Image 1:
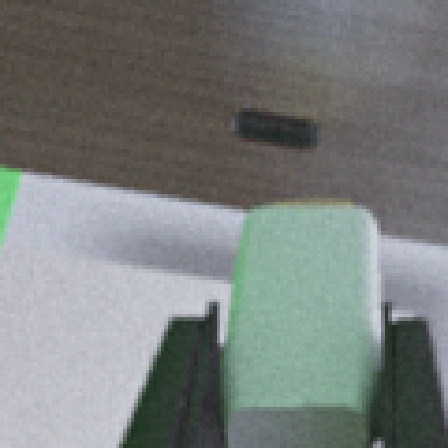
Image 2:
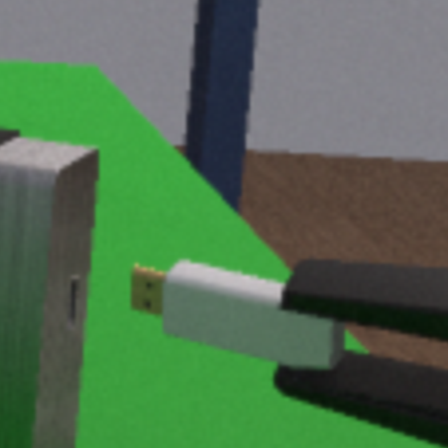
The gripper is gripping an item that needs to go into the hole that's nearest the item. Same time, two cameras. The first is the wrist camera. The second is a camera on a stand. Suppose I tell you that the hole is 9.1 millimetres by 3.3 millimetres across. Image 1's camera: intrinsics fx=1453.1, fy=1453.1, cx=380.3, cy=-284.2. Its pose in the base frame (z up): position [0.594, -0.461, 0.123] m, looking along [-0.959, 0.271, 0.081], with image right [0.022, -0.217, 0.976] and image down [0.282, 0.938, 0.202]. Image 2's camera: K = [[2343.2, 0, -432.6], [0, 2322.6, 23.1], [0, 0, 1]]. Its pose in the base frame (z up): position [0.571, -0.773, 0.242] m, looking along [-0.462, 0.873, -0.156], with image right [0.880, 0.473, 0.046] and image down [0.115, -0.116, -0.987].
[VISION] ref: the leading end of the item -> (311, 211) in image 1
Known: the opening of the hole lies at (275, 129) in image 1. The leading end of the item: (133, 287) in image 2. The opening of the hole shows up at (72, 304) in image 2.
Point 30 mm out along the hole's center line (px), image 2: (246, 334)

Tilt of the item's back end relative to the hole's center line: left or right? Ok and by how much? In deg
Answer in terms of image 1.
Left, 1°

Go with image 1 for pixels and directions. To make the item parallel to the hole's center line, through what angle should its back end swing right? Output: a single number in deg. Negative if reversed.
1
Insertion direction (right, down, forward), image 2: [-0.88, -0.11, 0.46]
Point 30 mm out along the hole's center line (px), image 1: (258, 335)
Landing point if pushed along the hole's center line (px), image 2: (77, 278)

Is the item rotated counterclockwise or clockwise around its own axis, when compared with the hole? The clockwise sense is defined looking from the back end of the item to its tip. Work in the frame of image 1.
Counterclockwise

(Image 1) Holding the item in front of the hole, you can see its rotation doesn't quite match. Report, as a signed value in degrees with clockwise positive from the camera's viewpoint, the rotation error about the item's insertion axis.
-12 degrees
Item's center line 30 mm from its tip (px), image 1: (300, 402)
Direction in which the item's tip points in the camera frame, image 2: [-0.80, -0.17, 0.58]
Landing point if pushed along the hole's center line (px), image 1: (314, 152)

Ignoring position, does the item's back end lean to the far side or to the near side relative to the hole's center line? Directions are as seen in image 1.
Near side

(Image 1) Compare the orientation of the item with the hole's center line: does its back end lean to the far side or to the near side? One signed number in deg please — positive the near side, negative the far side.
9

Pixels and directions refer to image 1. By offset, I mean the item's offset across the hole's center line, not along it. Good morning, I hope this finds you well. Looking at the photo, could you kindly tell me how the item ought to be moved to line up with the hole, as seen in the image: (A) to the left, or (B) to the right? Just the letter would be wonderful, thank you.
A

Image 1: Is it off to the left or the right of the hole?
right

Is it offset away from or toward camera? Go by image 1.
Away

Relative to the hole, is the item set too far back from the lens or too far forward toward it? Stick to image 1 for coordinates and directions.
Too far back from the lens, 2 mm.
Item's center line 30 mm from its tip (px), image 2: (303, 329)

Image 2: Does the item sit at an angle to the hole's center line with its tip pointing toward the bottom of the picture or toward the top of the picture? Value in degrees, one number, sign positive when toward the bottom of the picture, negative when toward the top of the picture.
-4

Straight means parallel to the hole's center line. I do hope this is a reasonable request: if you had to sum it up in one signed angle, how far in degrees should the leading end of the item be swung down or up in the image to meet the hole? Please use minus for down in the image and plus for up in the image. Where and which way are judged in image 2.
-4°
